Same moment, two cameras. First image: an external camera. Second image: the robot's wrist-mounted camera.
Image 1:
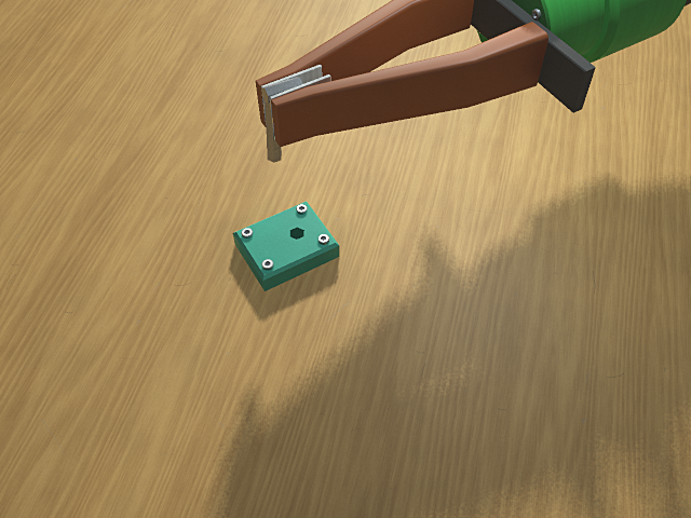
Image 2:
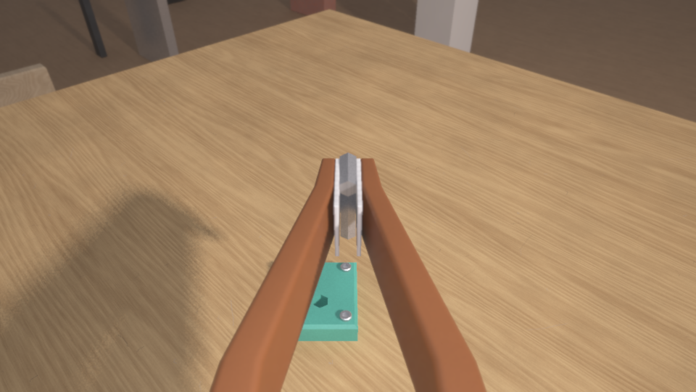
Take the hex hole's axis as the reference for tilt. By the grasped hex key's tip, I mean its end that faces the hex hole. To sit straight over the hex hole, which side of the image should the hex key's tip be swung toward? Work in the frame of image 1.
Right
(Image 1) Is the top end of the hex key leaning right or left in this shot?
Right.
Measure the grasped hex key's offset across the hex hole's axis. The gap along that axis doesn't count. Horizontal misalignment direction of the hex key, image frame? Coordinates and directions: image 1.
left
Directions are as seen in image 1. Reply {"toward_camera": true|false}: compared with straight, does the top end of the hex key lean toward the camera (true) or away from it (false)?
{"toward_camera": false}
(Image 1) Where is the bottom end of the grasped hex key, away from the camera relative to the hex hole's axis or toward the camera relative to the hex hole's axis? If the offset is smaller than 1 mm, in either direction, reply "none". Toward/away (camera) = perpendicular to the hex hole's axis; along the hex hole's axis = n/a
away
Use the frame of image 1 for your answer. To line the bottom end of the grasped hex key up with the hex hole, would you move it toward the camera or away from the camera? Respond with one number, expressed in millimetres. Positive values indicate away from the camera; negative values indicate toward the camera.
-11.1
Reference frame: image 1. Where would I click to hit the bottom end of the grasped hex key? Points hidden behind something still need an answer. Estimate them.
[274, 157]
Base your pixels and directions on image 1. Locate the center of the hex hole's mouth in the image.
[297, 233]
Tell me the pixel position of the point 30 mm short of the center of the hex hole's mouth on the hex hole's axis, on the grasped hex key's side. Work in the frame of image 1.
[292, 190]
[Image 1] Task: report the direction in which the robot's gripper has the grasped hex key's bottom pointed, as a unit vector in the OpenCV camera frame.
[-0.05, 0.63, 0.77]
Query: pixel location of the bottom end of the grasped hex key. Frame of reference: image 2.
[348, 234]
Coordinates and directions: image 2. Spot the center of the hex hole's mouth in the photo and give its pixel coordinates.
[320, 301]
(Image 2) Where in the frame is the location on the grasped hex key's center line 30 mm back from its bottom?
[347, 178]
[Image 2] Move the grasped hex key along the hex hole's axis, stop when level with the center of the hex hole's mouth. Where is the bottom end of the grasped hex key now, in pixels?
[348, 298]
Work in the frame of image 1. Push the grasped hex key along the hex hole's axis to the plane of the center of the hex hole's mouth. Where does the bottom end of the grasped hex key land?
[281, 217]
